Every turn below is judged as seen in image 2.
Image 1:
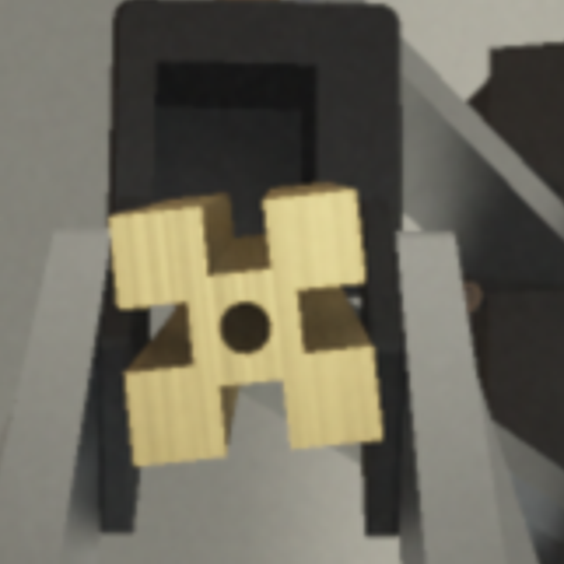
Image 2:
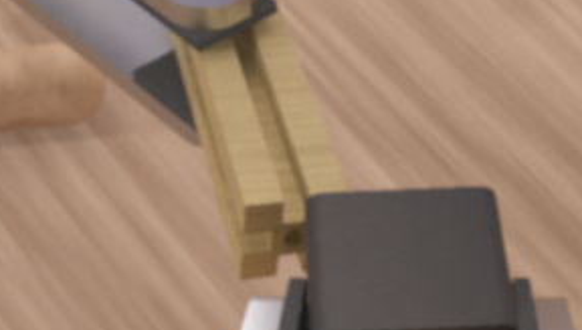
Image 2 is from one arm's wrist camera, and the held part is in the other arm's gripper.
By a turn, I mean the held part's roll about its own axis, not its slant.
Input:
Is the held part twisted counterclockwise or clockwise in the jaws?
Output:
clockwise
